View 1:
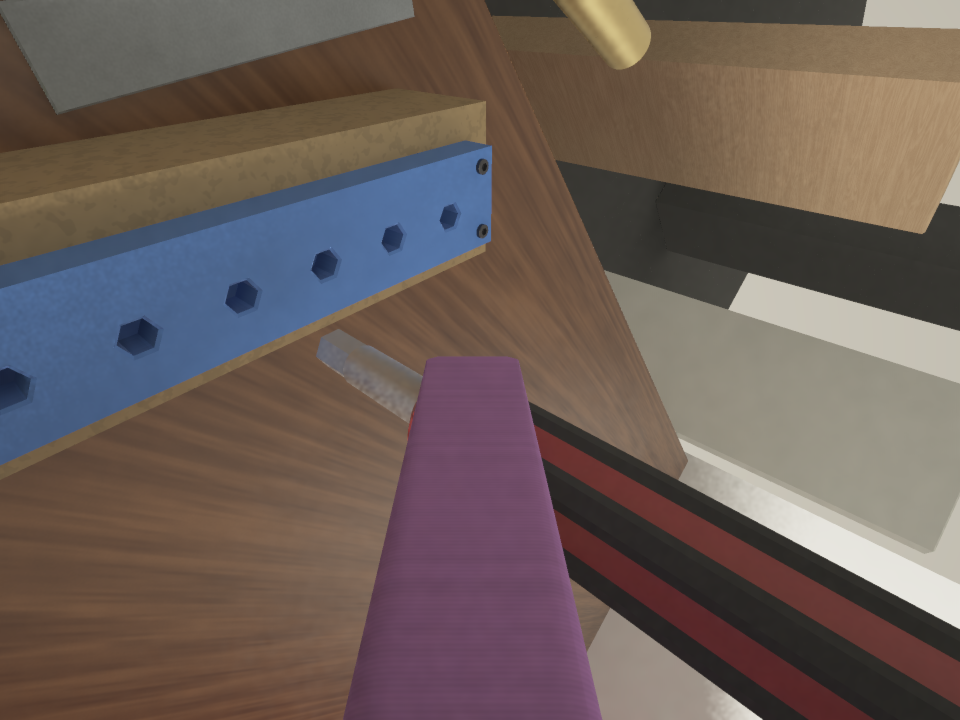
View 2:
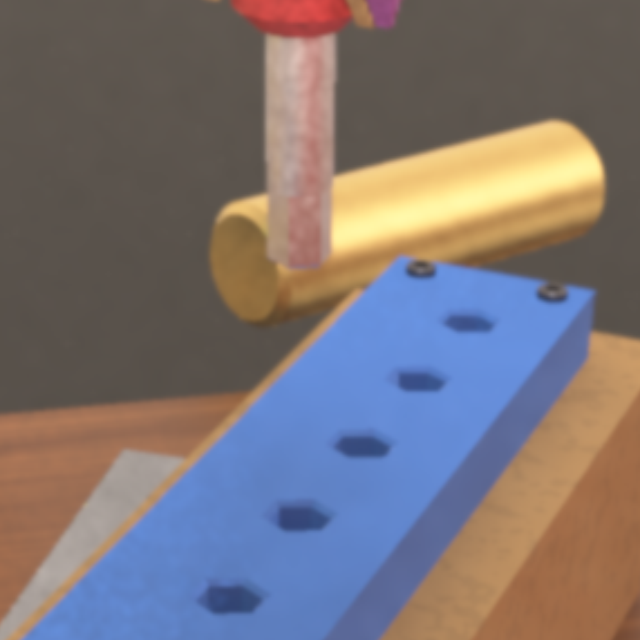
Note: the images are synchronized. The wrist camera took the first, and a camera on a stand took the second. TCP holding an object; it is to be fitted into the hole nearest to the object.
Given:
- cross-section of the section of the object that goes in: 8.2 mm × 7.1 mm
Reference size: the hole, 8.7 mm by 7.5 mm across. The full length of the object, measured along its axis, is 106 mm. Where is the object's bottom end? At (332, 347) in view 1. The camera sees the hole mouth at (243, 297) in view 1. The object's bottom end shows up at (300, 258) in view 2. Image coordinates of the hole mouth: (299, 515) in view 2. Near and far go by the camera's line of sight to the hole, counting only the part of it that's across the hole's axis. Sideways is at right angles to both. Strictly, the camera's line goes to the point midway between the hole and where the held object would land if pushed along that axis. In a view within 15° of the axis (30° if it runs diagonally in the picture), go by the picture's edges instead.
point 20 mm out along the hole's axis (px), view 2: (306, 378)
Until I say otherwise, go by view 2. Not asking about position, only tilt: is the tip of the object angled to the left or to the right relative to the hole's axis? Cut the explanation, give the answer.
right
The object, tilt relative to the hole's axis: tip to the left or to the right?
right
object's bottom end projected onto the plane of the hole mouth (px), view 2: (287, 513)
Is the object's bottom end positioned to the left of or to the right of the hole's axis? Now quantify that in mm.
left, 1.6 mm
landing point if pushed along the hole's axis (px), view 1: (240, 292)
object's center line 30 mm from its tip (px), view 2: (300, 30)
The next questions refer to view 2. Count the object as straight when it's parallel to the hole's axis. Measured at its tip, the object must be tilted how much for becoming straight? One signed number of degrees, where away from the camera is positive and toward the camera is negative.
-2°
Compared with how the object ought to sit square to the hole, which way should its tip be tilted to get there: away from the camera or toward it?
Toward it
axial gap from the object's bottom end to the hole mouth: 36.4 mm
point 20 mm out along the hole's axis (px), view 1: (289, 325)
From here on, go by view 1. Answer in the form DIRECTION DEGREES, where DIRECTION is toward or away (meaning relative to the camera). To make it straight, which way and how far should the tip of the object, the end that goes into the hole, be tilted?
toward 3
